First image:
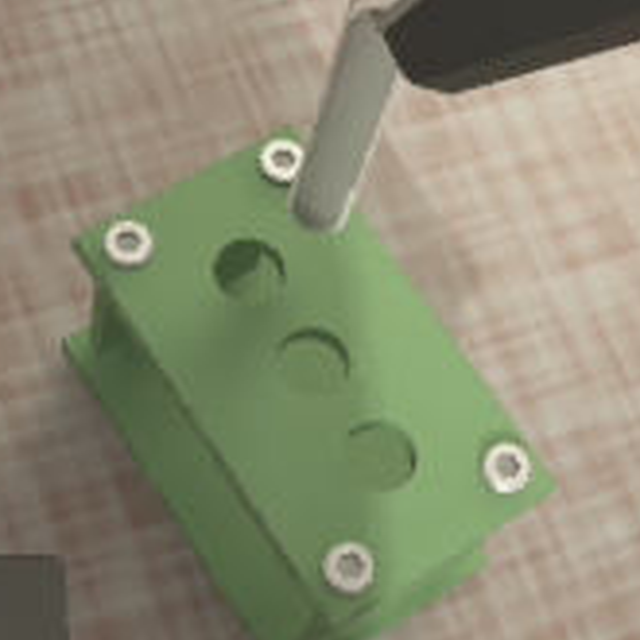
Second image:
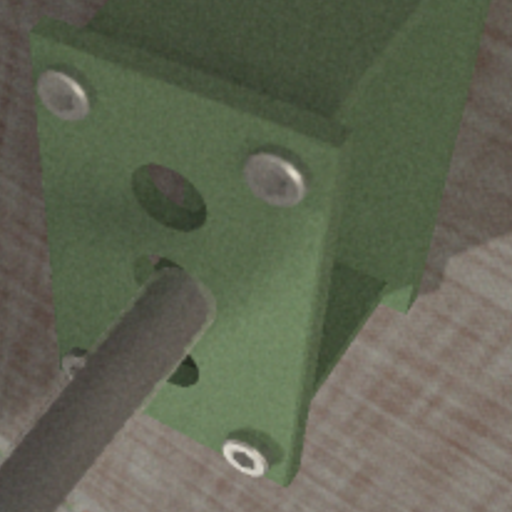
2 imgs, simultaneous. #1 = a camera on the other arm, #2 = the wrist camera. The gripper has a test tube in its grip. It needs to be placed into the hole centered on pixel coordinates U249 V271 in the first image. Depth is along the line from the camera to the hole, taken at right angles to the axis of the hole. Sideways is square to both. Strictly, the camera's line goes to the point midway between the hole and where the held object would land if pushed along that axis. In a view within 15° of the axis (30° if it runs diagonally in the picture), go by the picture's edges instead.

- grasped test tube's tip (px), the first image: (315,212)
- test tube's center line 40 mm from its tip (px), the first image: (373,50)
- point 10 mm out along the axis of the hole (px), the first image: (260,237)
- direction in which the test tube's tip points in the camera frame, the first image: [0.00, 0.46, 0.89]
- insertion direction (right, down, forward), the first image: [-0.01, 0.49, 0.87]
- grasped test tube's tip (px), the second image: (186,292)
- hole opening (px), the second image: (168,198)
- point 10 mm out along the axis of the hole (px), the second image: (120,256)
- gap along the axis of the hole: 10.2 mm
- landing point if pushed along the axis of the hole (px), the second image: (235,231)
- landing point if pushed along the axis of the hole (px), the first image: (303,247)

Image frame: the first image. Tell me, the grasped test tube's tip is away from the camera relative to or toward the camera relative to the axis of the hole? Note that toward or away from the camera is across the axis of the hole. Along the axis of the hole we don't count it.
away

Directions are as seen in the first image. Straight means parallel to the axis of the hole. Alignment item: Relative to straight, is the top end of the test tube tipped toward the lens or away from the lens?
The top end is tipped 2° toward the lens.

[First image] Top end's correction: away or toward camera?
away
